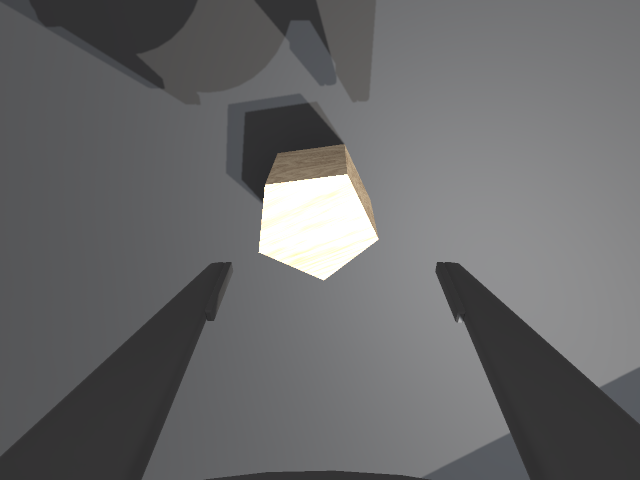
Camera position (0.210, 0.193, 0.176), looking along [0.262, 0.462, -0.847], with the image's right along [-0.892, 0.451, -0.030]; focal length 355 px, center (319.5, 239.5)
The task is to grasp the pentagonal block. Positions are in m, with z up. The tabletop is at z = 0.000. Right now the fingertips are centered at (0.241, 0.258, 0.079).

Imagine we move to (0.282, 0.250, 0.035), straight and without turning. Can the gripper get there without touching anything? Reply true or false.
false

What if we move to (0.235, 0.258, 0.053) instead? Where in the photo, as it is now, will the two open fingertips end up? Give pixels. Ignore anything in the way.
(259, 223) and (433, 222)

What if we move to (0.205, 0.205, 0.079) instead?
(233, 58) and (517, 52)
